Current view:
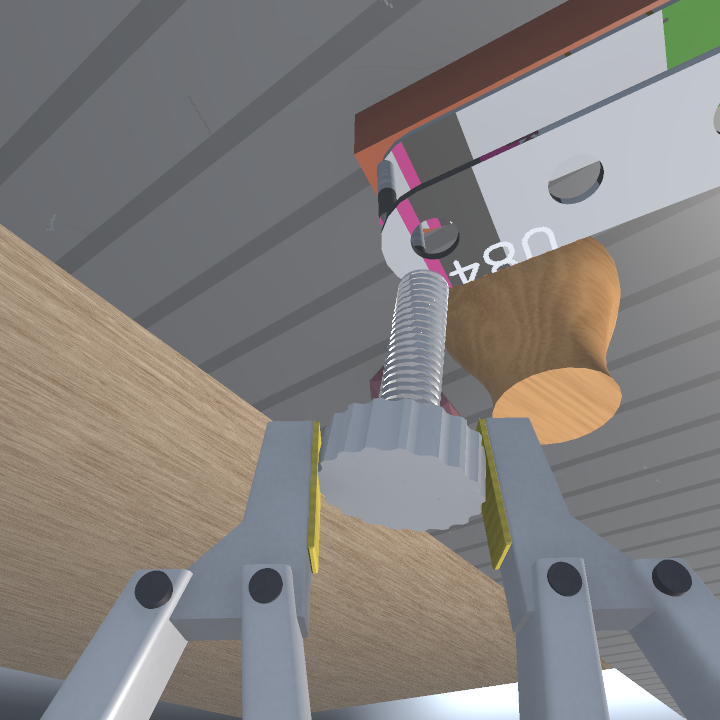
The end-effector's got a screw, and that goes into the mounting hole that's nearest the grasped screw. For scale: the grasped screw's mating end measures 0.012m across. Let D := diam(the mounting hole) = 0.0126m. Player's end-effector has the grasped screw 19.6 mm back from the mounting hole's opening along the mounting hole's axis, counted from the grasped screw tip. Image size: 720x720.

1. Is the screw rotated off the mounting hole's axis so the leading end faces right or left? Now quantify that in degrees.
9.5° right

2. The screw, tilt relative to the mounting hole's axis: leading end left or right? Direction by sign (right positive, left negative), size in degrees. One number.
+9.5

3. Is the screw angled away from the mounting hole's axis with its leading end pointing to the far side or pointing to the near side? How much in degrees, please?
0.2° to the near side

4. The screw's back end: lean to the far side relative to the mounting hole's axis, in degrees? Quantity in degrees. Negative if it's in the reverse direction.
+0.2

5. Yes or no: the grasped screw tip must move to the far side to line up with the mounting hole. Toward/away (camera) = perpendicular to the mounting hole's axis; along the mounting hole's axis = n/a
yes

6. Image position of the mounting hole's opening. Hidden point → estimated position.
(435, 239)

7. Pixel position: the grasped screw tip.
(423, 288)

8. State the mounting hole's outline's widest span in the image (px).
50

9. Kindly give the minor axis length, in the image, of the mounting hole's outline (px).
41

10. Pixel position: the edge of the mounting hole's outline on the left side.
(410, 243)

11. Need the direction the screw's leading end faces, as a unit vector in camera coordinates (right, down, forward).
[0.16, -0.75, 0.65]

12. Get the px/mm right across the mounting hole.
3.9

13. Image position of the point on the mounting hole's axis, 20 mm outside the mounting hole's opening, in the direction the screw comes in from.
(443, 289)

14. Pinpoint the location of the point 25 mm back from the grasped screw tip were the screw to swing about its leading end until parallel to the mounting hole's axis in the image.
(433, 368)

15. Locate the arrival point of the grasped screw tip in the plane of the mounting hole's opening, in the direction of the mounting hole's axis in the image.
(417, 239)
